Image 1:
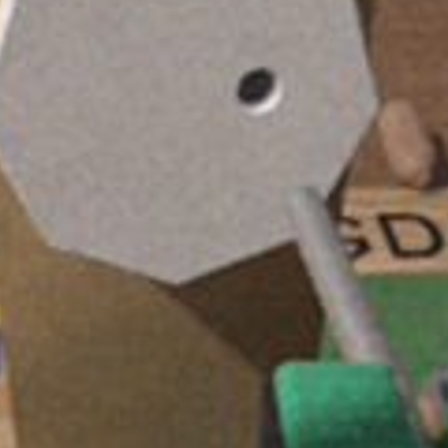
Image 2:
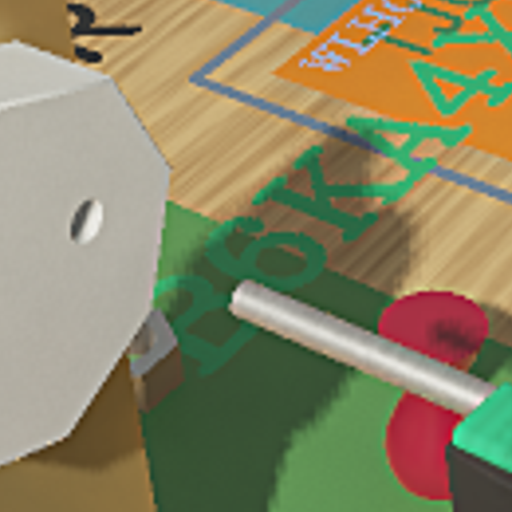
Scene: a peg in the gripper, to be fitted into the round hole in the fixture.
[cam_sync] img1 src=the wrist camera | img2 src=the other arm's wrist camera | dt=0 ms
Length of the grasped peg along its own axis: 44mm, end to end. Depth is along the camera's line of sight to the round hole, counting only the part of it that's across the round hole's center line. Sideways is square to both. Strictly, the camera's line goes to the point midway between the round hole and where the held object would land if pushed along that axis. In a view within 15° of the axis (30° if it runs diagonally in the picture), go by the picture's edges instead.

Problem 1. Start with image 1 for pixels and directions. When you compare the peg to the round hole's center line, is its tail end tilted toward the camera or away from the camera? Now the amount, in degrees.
6° away

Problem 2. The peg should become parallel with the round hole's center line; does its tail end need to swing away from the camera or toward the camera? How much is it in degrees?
6° toward

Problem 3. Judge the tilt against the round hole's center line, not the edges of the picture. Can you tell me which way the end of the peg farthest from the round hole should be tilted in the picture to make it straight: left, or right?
Left

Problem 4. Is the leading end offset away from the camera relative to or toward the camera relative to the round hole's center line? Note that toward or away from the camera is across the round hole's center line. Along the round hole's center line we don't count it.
Away

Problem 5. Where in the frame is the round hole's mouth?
[258, 90]

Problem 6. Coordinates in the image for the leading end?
[302, 203]

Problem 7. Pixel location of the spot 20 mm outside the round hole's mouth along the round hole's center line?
[287, 171]

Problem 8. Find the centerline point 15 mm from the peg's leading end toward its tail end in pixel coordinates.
[340, 291]

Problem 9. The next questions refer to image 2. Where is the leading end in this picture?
[241, 297]

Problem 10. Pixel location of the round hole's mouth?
[86, 221]

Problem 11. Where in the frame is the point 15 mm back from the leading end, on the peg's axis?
[359, 348]

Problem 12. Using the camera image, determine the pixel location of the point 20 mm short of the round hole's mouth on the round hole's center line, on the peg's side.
[223, 281]

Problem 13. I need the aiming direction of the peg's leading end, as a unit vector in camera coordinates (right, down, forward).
[-0.81, -0.31, 0.50]

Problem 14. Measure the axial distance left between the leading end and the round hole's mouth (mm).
20.7

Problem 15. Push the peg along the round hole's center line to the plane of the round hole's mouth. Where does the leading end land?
[100, 235]

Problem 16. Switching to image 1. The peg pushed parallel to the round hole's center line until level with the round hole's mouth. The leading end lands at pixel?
[271, 117]

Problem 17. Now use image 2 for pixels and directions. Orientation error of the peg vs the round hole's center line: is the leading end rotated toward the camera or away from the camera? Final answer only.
Toward

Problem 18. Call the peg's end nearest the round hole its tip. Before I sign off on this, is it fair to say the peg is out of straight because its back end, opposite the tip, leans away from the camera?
Yes
